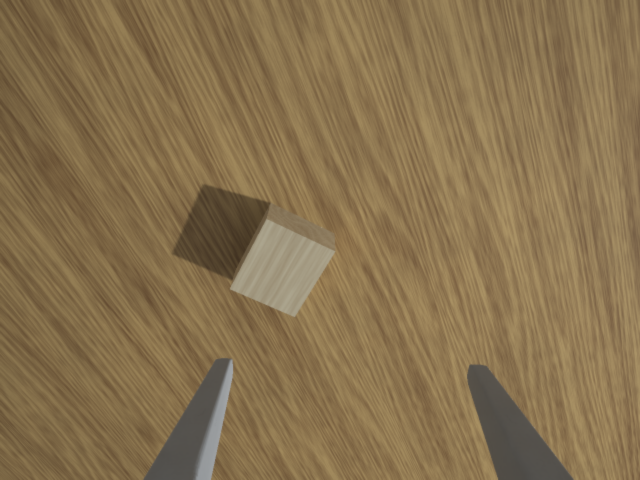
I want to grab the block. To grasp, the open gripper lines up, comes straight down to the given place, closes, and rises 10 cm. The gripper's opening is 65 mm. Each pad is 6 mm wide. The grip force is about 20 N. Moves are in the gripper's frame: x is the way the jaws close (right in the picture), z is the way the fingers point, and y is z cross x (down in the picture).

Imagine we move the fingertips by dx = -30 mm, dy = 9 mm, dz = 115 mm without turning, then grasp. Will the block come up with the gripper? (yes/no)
no
